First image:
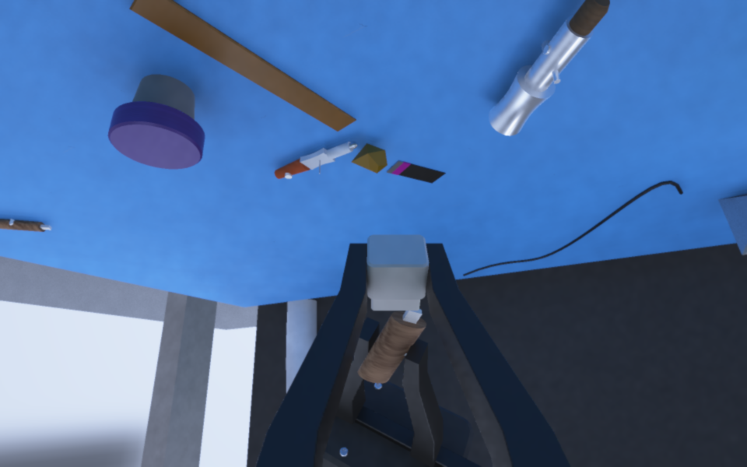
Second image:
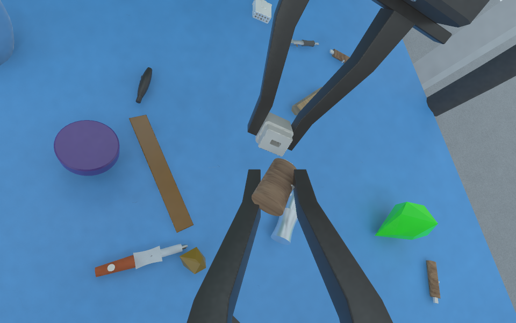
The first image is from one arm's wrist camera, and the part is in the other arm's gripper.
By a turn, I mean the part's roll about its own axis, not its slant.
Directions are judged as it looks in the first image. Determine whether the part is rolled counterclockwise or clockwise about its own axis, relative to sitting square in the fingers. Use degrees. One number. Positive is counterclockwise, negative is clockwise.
28
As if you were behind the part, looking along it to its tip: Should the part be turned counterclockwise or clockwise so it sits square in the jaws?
counterclockwise
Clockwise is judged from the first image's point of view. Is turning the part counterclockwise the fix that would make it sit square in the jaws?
no
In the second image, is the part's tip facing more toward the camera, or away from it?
away
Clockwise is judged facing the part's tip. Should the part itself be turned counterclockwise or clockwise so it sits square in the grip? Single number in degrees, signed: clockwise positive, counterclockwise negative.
28
